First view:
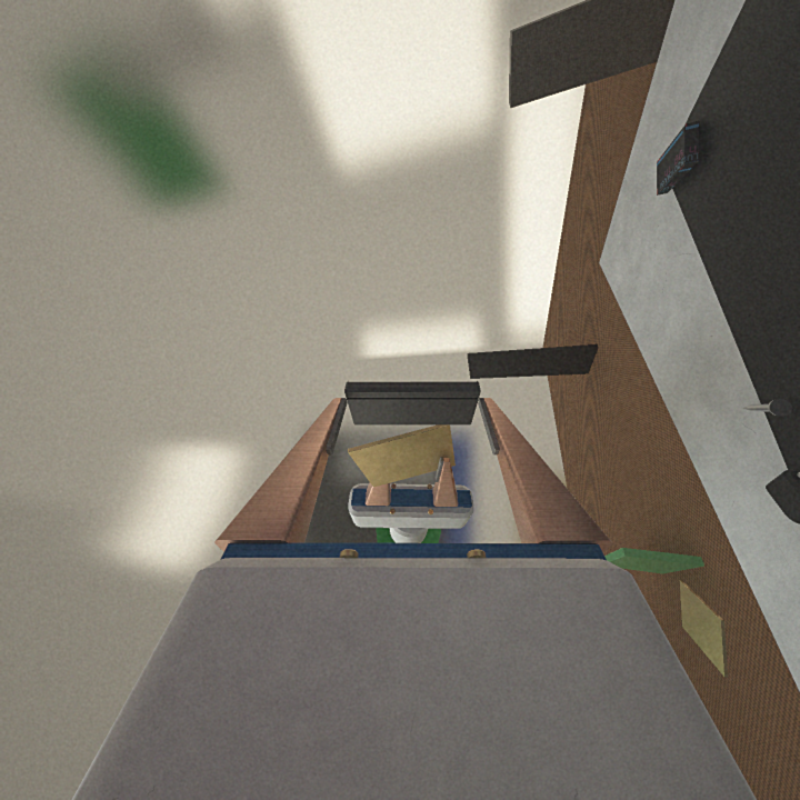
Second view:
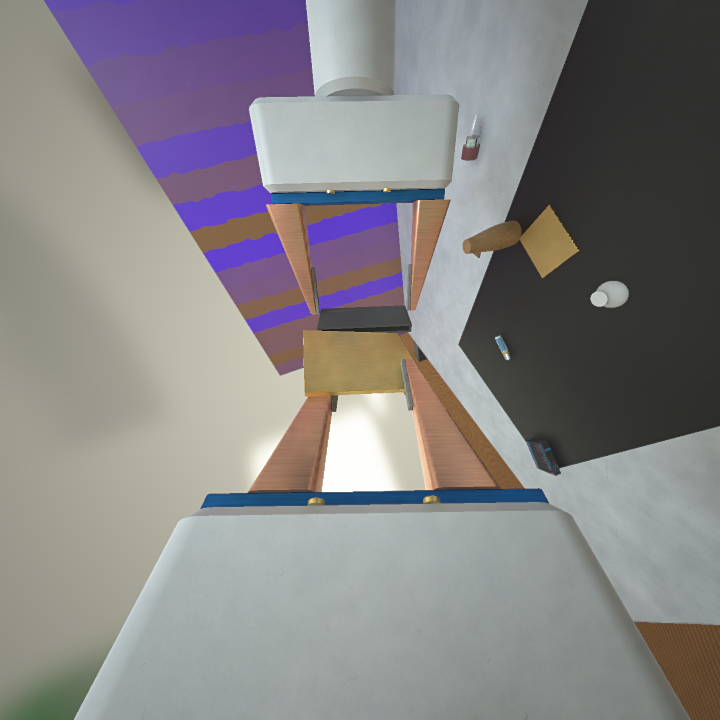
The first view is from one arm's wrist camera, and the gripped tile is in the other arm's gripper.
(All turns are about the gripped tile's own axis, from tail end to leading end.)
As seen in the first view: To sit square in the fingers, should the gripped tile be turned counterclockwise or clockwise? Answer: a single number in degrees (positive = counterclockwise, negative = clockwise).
-11

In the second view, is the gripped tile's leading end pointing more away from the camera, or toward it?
Away
